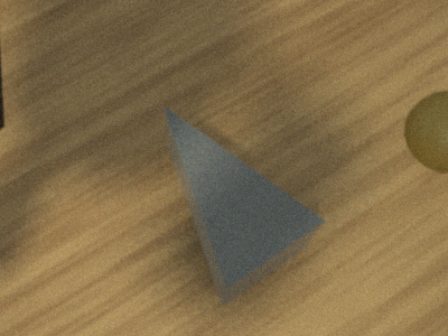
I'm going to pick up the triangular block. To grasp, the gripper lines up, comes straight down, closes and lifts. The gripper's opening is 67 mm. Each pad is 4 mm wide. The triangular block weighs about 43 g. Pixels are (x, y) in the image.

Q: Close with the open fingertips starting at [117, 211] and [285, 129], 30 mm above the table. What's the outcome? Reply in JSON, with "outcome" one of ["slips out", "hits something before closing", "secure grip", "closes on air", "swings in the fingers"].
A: {"outcome": "secure grip"}
